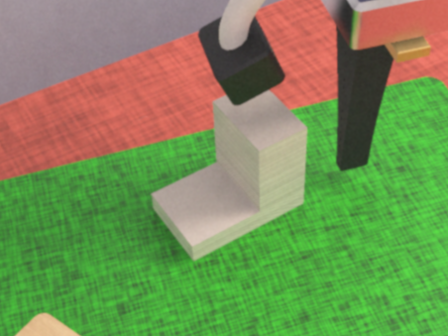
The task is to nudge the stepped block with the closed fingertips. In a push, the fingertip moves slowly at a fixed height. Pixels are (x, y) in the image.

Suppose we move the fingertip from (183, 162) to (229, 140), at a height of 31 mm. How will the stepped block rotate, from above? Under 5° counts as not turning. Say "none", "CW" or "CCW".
CW
